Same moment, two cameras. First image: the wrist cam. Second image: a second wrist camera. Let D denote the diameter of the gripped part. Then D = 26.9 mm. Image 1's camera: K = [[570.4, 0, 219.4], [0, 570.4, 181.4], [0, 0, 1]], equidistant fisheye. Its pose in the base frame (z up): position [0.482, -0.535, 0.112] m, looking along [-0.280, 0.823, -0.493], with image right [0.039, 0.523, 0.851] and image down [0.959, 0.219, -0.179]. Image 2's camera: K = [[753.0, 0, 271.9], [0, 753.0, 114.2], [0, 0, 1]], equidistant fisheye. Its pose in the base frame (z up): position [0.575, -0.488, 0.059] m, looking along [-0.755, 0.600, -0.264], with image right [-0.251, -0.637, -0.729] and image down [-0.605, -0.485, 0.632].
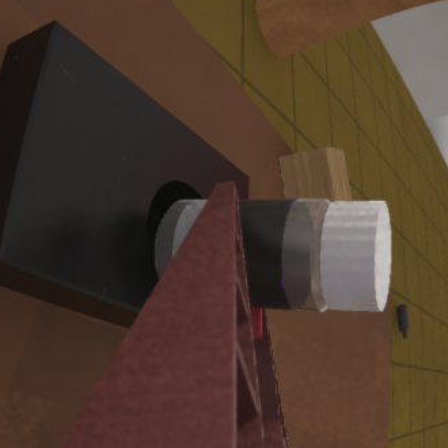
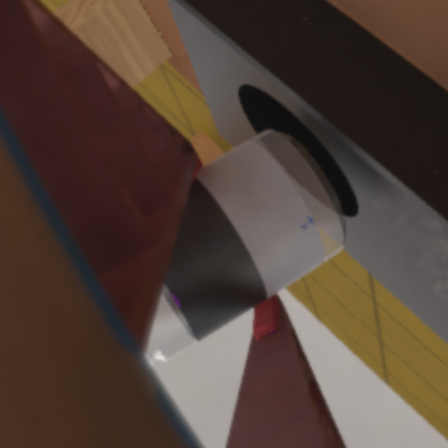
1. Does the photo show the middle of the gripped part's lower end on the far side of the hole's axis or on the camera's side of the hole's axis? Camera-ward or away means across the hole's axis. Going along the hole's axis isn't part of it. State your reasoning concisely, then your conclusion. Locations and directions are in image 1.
Image 1: leading end at [177, 250], hole at [185, 241]
Image 2: leading end at [310, 186], hole at [296, 152]
Let g be the gap along the axis, d the offset away from image 1's camera, and s the offset downward in image 1
s ≈ 2.2 mm
In image 1 it looks -2.5 mm out along the axis: 0.83 g + 0.56 d = -2.5
In image 2 it looks 6.6 mm across the axis (down is positive): -0.68 d - 0.73 s = 6.6
Solving: g = 5.1 mm, d = -12.1 mm
So: camera's side

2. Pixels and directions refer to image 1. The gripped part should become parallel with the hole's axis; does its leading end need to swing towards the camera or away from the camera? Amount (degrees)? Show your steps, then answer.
If it were straight, the gripped part would be seen about 55° from end-on
It's seen about 61° from end-on
Its rear end leans 61 - 55 = 6° away from the camera, so its leading end points towards the camera
So: away, 6°

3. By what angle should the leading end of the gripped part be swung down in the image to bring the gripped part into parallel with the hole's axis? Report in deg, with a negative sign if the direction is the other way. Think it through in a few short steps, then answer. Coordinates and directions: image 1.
Leading end at [177, 250]
50 mm back along its center line: [366, 256]
If it were straight, that would be at [358, 223]
The difference has a component of 34.5 px down in the image
At about 4.36 px/mm, that's 34.5 / 4.36 = 7.9 mm
Its rear end leans asin(7.9 / 50) = 9° that way, so its leading end points up in the image
So: 9
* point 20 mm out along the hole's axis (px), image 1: [245, 232]
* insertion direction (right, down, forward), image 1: [-0.85, 0.18, 0.49]
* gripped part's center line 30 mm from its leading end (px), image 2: [174, 268]
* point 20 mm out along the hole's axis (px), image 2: [224, 217]
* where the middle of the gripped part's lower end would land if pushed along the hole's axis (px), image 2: [329, 168]
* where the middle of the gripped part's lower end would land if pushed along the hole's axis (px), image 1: [161, 252]
